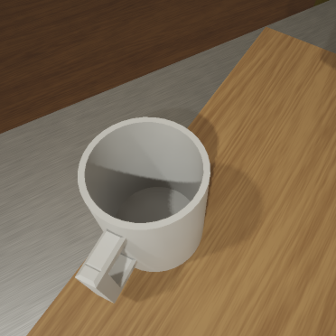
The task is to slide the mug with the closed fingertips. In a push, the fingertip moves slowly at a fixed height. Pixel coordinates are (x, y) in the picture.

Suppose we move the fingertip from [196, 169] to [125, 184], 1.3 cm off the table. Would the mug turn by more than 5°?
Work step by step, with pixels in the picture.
In the picture, it goes mostly left.
The center of mass is at [147, 213]. Projected to the push's height, it's at [151, 226].
The push's line passes above the center of mass.
Pushing left, above the center of mass, turns it counterclockwise.
Answer: Yes.
